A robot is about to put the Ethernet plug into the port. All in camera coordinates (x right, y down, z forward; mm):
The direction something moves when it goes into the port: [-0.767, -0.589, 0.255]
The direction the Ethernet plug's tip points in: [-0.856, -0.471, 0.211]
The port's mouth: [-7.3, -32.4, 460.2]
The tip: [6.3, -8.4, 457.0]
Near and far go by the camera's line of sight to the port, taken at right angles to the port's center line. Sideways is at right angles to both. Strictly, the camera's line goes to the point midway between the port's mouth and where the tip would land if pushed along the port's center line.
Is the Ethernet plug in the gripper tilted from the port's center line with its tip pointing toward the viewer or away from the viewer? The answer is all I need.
toward

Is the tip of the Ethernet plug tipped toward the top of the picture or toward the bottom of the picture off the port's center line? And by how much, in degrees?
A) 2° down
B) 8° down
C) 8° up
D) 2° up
B

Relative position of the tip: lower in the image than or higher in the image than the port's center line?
lower

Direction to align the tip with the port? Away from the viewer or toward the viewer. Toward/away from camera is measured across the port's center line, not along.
toward
